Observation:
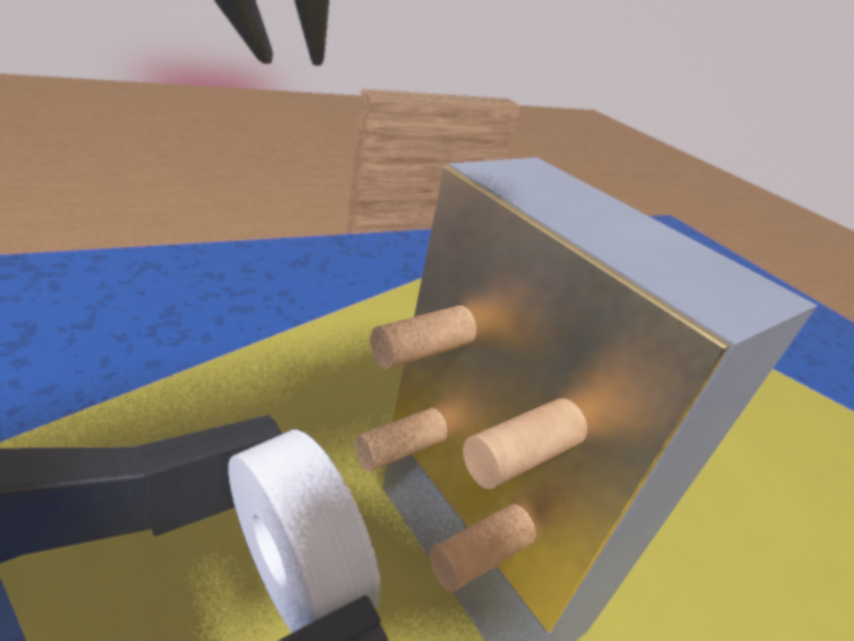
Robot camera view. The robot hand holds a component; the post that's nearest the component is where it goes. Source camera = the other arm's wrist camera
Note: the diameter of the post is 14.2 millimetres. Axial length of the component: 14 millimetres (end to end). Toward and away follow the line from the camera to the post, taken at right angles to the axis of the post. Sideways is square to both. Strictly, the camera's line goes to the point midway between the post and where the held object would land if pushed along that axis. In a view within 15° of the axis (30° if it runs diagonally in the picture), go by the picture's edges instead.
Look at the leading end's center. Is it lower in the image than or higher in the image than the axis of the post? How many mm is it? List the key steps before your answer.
Leading end at [327, 518], post at [480, 462]
Gap along the axis ≈ 43.8 mm
Pushed straight on, it lands at [478, 450]
Its miss has a component of 12.0 px toward the top of the picture
Scale that way ≈ 3.95 px/mm
Offset = 12.0 / 3.95 = 3.0 mm
Answer: 3.0 mm higher
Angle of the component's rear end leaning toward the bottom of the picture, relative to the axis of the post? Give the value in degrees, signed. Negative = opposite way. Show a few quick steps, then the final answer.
Leading end at [327, 518]
10 mm back along its center line: [285, 542]
If it were straight, that would be at [284, 538]
The difference has a component of 4.1 px toward the bottom of the picture
At about 5.0 px/mm, that's 4.1 / 5.0 = 0.8 mm
Its rear end leans asin(0.8 / 10) = 5° that way, so its leading end points toward the top of the picture
Answer: 5
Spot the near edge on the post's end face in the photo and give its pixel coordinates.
[494, 456]
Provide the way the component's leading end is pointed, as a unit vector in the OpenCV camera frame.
[0.79, -0.28, 0.55]
